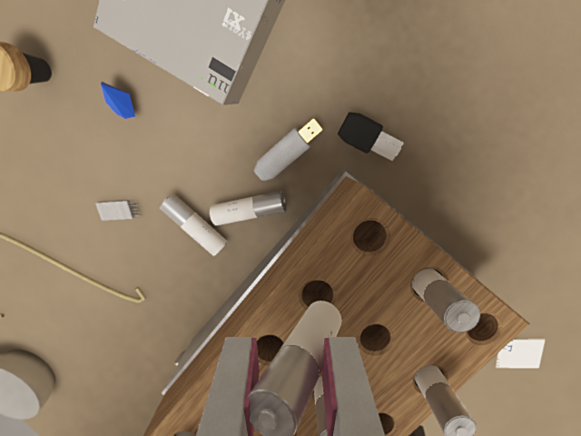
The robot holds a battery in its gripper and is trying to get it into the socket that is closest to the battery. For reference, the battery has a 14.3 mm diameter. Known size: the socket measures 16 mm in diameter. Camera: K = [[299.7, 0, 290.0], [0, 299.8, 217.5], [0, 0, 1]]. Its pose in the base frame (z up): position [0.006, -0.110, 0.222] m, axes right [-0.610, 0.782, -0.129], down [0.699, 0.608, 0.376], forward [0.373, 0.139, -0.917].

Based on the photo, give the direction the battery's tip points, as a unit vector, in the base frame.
[-0.02, 0.30, -0.95]
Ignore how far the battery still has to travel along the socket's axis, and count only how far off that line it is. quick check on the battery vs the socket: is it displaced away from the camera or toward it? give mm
toward the camera, 5.6 mm
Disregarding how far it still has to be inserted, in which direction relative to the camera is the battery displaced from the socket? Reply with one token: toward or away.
toward
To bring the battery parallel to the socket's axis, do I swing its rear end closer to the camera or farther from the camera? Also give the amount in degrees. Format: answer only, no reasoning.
5° farther
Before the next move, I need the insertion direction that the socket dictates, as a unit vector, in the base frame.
[0.21, 0.00, -0.98]
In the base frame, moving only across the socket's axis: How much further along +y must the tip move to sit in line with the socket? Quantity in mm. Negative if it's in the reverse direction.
3.6
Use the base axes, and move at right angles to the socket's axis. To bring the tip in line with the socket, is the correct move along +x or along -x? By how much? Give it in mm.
4.3 mm +x
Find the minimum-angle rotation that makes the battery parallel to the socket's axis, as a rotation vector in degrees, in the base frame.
[-17, -13, -4]
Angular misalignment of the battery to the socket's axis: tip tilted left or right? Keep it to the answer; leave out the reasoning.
Right
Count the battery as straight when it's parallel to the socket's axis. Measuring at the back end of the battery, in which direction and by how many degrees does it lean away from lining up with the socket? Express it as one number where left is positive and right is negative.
+21°
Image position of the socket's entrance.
[317, 296]
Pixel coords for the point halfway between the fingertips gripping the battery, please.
[290, 354]
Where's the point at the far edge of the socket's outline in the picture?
[320, 310]
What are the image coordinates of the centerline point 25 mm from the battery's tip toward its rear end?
[303, 355]
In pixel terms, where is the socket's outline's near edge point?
[314, 281]
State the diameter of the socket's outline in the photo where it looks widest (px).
32
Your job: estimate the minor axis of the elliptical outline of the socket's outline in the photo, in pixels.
29
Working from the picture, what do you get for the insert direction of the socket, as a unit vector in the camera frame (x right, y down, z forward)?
[0.00, -0.22, 0.97]
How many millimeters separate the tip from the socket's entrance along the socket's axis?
28.4 mm
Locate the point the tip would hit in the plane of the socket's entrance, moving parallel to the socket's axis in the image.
[317, 285]
